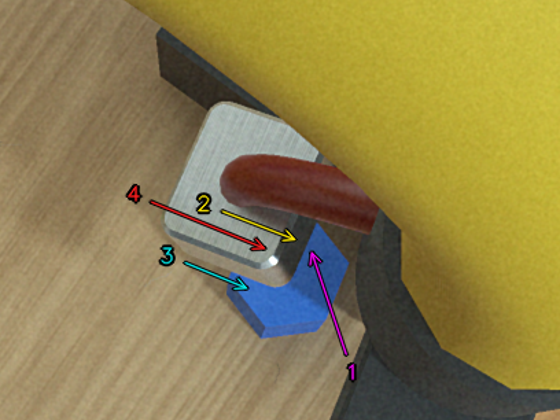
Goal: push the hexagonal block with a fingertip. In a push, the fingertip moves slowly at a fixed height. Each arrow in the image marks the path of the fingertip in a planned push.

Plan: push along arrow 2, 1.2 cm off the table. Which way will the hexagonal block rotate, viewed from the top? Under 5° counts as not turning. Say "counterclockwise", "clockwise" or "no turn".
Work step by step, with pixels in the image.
The push goes from [222, 211] to [294, 239].
In the image, it goes mostly right.
The center of mass is at [285, 279]. Projected to the push's height, it's at [283, 283].
The push's line passes above the center of mass.
Pushing right, above the center of mass, turns it clockwise.
Answer: clockwise
